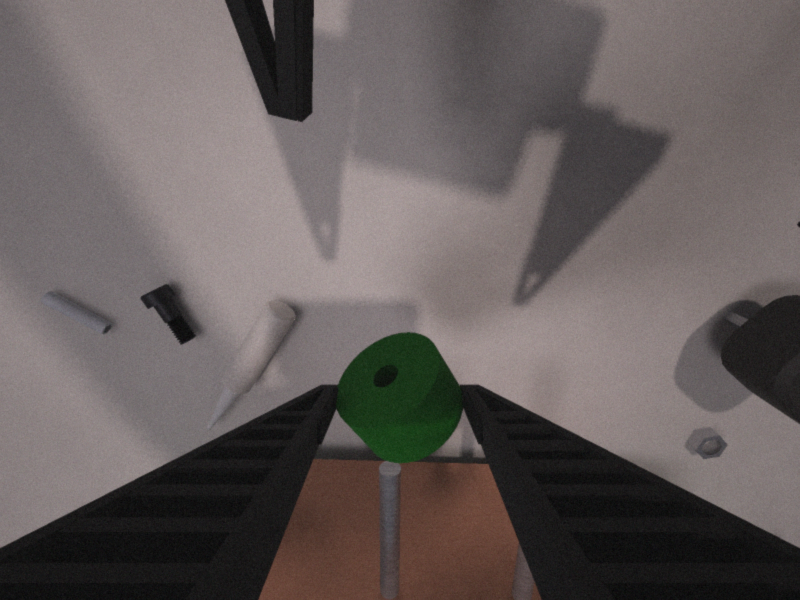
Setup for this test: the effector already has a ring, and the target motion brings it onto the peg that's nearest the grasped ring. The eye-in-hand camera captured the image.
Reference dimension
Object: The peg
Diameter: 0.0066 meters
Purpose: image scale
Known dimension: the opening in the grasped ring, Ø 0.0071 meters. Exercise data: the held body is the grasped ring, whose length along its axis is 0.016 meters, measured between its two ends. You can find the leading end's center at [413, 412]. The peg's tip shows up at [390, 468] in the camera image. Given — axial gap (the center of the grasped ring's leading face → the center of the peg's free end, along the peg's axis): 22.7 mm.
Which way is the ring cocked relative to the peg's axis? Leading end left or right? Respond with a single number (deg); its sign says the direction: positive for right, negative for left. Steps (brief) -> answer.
Leading end at [413, 412]
10 mm back along its center line: [396, 390]
If it were straight, that would be at [413, 380]
The difference has a component of 17.2 px left
At about 3.8 px/mm, that's 17.2 / 3.8 = 4.5 mm
Its rear end leans asin(4.5 / 10) = 27° that way, so its leading end points right
Answer: 27
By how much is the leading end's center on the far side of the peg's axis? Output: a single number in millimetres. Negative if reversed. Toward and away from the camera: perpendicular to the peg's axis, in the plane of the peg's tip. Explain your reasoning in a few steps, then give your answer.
Leading end at [413, 412], peg at [390, 468]
Gap along the axis ≈ 22.7 mm
Pushed straight on, it lands at [411, 477]
Its miss has a component of 9.1 px toward the camera
Scale that way ≈ 2.51 px/mm
Offset = 9.1 / 2.51 = 3.6 mm
Answer: -3.6
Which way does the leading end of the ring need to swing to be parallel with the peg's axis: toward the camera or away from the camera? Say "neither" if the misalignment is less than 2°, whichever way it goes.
Toward
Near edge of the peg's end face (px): [389, 476]
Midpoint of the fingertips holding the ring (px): [400, 392]
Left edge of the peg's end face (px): [379, 468]
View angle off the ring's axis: 43°
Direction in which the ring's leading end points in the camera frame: [0.45, 0.72, 0.54]
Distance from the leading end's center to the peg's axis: 7.4 mm
